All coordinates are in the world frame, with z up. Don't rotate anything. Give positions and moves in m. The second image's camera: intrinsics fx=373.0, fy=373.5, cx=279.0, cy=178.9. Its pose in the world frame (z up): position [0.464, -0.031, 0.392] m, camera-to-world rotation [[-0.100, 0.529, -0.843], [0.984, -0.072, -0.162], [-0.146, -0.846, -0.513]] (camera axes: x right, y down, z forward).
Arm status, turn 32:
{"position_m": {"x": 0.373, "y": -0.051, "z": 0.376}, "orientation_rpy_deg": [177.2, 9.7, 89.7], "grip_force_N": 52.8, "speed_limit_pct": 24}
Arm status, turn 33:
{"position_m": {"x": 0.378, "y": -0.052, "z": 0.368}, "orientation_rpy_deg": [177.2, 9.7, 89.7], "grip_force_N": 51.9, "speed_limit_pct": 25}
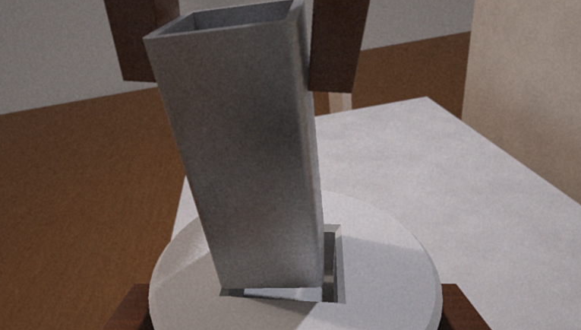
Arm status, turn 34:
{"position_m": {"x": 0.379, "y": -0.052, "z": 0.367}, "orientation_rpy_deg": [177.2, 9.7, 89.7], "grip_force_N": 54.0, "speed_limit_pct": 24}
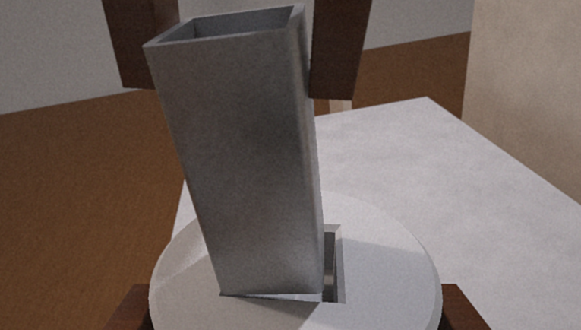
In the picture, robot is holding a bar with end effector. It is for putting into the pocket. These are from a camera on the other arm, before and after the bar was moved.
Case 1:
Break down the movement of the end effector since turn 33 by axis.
{"x": 0.001, "y": 0.000, "z": -0.001}
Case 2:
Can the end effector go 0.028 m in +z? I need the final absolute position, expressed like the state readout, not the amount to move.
{"x": 0.379, "y": -0.052, "z": 0.395}
